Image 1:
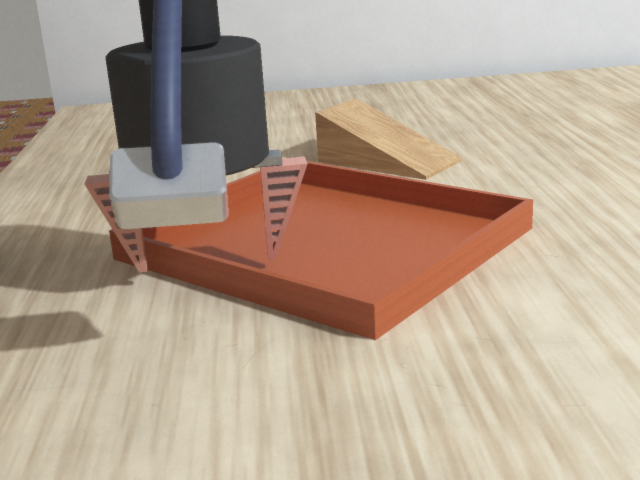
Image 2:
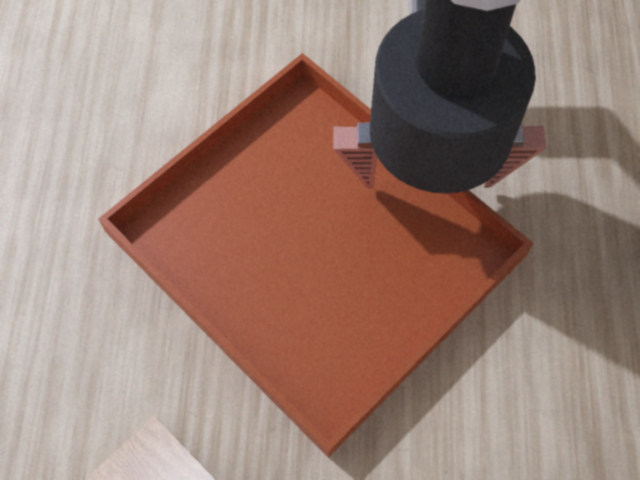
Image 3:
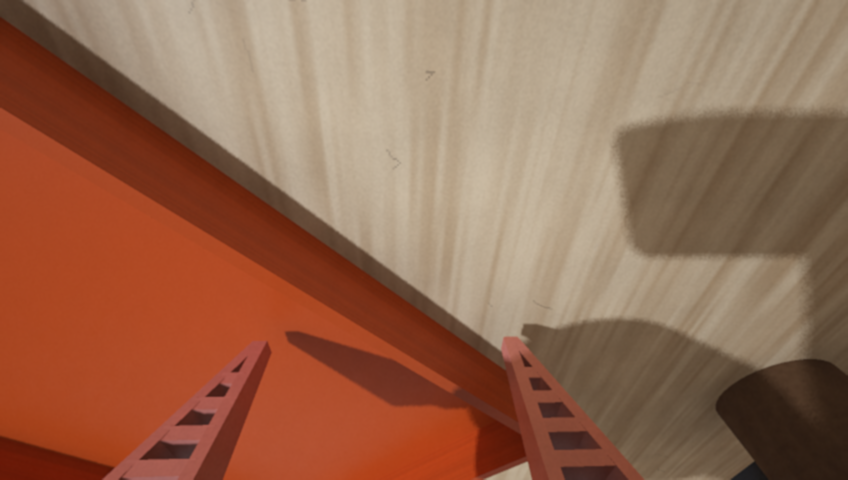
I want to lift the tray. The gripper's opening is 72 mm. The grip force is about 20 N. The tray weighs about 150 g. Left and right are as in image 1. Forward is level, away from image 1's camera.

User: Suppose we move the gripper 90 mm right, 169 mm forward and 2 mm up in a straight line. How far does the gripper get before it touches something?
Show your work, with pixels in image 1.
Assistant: Path of the gripper's tip: (207, 263) to (349, 169)
Height above the table: 10 mm to 12 mm
After 13 mm, a finger hits the tray at (158, 244).
Answer: About 13 mm
